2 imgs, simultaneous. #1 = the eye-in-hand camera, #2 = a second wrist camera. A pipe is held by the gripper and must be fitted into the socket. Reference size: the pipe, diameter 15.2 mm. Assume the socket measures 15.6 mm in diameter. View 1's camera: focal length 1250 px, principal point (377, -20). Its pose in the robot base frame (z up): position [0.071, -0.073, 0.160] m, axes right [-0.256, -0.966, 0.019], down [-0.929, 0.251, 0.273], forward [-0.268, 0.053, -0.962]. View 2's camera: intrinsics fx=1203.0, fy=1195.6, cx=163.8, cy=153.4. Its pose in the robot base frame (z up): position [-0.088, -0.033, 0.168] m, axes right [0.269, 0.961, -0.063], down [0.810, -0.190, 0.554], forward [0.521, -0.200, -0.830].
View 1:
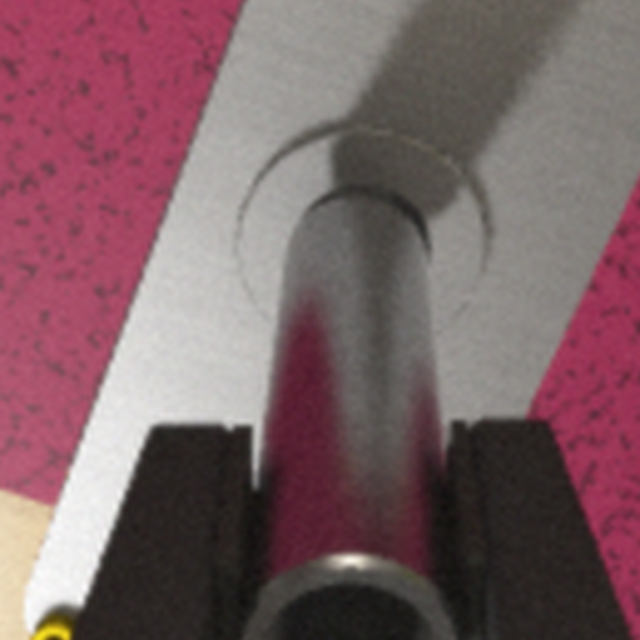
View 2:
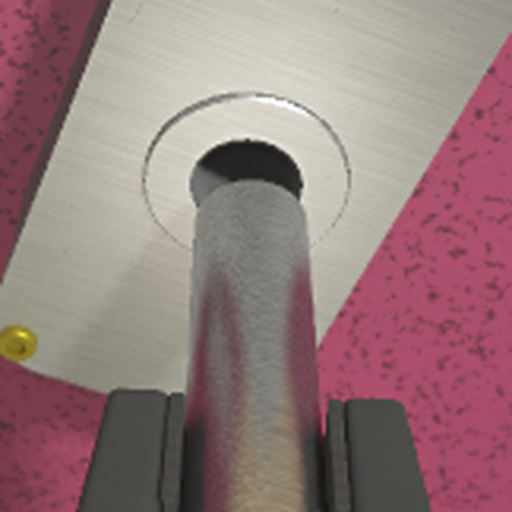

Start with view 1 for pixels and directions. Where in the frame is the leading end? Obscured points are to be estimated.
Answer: (355, 262)
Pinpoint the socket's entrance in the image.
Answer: (362, 247)
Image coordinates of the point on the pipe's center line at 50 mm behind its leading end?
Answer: (350, 604)
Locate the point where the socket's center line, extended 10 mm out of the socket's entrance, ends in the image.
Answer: (362, 293)
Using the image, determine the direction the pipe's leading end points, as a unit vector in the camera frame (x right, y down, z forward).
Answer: [-0.01, -0.25, 0.97]
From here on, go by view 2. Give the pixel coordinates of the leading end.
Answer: (251, 225)
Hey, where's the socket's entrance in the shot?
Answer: (246, 185)
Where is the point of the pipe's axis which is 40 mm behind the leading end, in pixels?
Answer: (253, 456)
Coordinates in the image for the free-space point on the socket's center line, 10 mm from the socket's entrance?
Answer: (245, 229)
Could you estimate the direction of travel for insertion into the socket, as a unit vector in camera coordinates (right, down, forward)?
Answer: [0.06, -0.55, 0.83]
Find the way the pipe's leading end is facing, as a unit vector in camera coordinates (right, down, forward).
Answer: [0.05, -0.57, 0.82]
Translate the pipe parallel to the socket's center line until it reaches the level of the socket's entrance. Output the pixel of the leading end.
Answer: (251, 196)
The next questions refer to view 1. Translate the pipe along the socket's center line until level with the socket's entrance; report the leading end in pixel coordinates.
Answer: (355, 233)
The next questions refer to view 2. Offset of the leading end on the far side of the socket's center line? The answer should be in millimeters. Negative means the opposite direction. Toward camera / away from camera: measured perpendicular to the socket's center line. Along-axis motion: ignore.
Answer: 2
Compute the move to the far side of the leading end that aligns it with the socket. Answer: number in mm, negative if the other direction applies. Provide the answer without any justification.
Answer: -2
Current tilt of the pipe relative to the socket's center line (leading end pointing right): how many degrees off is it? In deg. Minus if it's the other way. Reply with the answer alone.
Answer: 0
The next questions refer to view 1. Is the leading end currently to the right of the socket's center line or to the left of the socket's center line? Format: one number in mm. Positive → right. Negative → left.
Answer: -1
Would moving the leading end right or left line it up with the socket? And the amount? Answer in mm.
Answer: Right, 1 mm
